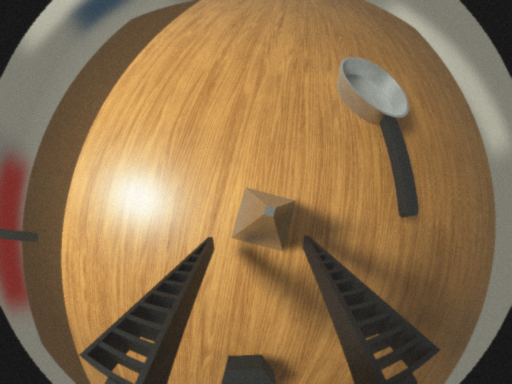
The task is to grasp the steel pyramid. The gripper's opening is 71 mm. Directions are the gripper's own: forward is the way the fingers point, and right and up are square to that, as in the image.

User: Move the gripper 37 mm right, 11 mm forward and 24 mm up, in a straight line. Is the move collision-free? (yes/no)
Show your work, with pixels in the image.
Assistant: Path of the gripper's tip: [258, 243] to [304, 209]
Height above the table: 22 mm to 22 mm
After 22 mm, a finger hits the steel pyramid at [236, 234].
Answer: no

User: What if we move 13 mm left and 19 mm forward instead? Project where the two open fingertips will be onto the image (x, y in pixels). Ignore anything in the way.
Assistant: [205, 232] and [284, 232]

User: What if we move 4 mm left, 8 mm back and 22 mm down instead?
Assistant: [210, 271] and [298, 270]

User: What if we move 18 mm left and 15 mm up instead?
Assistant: [189, 226] and [281, 226]

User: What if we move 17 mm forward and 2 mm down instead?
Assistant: [218, 236] and [298, 235]

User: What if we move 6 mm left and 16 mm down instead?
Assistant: [208, 259] and [293, 258]

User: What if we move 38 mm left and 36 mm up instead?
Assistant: [164, 199] and [255, 199]
